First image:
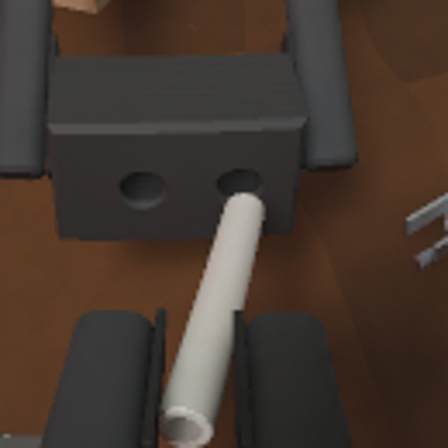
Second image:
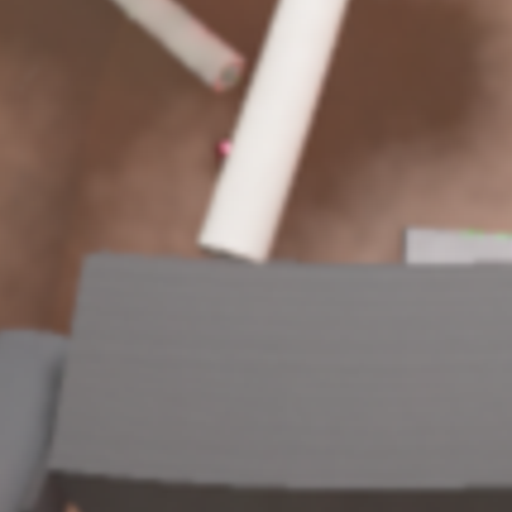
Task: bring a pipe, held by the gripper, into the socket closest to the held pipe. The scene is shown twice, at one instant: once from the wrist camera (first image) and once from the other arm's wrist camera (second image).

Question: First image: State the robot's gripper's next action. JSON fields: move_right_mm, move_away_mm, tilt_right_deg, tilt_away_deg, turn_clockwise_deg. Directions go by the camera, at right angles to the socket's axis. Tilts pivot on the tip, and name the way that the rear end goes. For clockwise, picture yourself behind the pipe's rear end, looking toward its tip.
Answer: {"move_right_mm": -0.3, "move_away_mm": 1.4, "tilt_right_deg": 11, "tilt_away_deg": 18, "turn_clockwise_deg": 0}
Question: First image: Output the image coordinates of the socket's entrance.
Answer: [239, 187]
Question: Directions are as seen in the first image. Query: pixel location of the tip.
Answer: [244, 210]
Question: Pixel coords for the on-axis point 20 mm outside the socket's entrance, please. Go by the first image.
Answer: [249, 250]
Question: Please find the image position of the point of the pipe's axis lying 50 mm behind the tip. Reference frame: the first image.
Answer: [206, 350]
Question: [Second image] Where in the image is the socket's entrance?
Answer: [226, 323]
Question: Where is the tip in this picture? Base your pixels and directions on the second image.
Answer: [230, 256]
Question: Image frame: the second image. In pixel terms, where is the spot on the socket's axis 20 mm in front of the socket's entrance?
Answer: [237, 193]
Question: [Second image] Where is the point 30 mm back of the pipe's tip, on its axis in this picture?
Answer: [296, 55]
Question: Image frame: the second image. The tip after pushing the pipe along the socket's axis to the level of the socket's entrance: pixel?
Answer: [225, 318]
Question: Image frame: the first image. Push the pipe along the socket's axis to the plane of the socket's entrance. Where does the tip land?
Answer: [239, 183]
